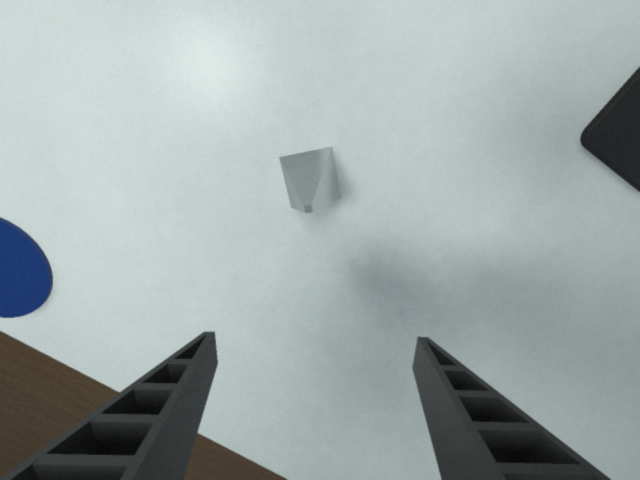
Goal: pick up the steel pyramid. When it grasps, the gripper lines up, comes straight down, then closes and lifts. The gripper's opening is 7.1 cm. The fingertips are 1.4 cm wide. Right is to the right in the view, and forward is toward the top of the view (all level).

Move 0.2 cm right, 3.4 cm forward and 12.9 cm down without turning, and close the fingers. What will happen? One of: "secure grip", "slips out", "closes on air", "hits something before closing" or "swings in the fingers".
secure grip

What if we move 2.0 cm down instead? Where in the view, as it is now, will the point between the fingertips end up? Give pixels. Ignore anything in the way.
(316, 318)

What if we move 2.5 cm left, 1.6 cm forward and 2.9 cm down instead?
(255, 273)

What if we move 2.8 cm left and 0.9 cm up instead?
(231, 369)

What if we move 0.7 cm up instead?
(316, 365)
